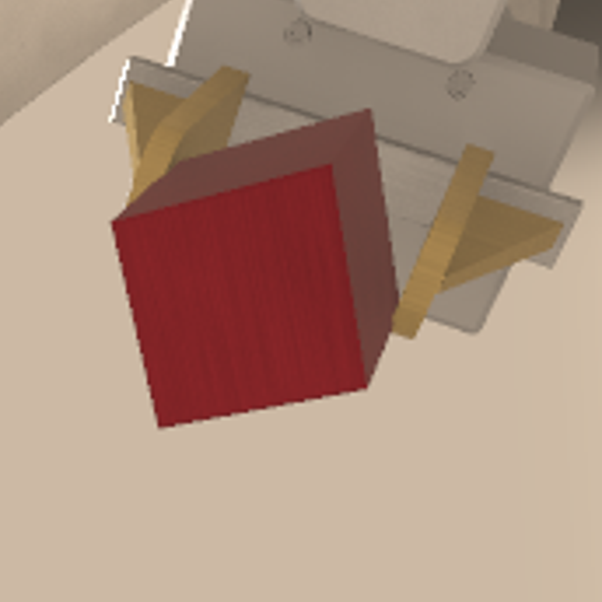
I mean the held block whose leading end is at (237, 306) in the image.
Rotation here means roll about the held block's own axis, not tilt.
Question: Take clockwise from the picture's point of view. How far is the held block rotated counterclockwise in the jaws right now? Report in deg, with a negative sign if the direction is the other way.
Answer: 31.6

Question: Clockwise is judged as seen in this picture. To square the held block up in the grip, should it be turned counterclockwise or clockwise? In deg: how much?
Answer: 31.6° clockwise

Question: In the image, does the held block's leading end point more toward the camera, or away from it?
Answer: Toward

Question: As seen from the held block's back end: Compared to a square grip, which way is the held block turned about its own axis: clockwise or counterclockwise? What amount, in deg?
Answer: 31.6° clockwise

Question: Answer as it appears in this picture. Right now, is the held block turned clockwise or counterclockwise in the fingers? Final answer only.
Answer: Counterclockwise
